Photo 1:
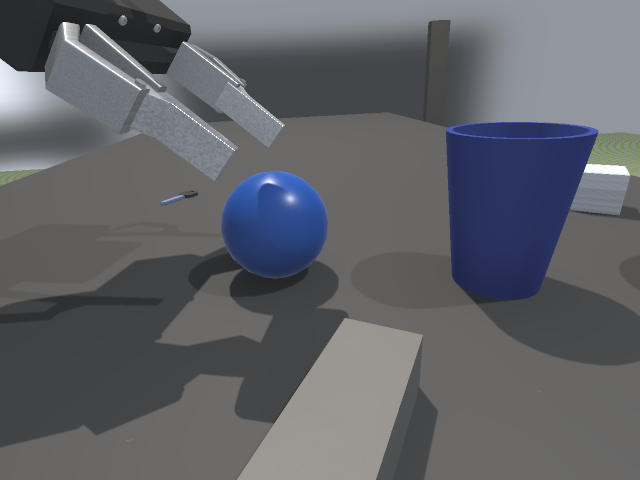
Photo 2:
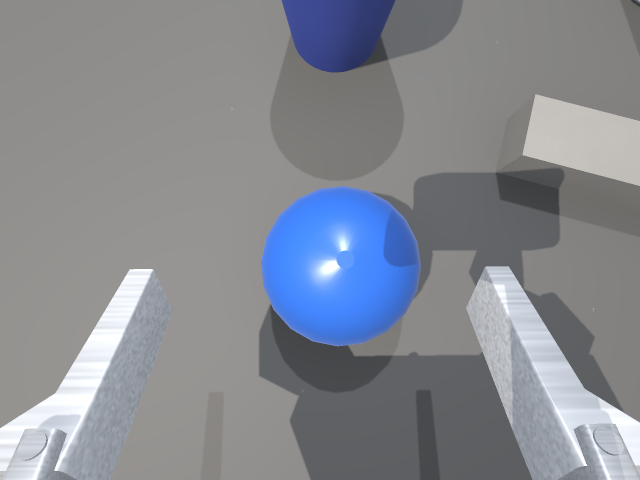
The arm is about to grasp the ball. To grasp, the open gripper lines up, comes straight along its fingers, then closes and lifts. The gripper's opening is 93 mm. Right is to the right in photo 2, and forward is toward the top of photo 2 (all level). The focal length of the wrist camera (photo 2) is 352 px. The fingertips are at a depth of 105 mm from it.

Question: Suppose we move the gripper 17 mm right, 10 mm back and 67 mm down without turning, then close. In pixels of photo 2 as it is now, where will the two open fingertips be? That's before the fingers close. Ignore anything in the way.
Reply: (258, 310) and (449, 309)

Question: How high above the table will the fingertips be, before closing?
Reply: 14 mm

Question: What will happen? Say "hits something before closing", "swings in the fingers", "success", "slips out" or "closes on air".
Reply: slips out

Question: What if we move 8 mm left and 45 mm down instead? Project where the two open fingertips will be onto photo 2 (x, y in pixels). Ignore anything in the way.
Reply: (191, 289) and (409, 287)

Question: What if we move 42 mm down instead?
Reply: (208, 289) and (430, 287)
